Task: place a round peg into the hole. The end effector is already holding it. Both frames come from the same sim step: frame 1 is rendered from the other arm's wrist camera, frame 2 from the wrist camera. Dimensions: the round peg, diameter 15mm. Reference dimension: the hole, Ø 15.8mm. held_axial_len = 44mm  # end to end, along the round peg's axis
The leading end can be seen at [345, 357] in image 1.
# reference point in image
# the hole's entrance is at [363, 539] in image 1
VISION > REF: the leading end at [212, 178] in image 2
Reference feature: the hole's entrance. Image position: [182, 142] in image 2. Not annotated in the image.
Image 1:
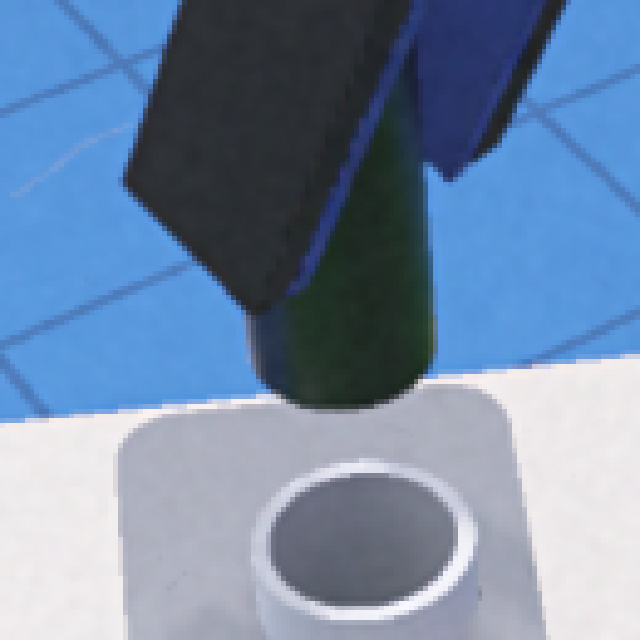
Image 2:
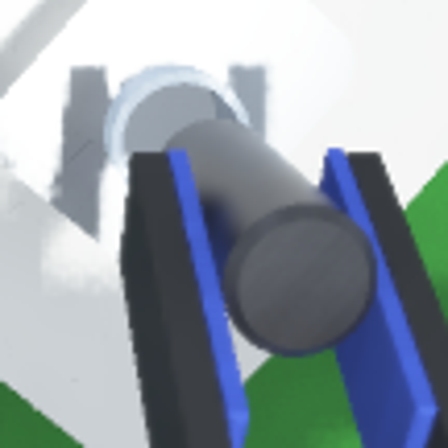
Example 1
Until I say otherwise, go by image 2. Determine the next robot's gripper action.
It's lined up and straight, so guide it straight in.
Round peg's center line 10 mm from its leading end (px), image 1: [335, 264]
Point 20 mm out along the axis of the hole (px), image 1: [346, 366]
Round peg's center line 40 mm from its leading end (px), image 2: [293, 271]
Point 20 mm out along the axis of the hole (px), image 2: [211, 176]
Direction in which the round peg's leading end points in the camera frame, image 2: [0.02, -0.14, 0.99]
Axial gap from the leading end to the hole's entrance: 0.0210 m
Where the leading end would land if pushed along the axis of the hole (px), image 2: [181, 142]
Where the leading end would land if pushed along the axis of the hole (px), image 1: [362, 539]
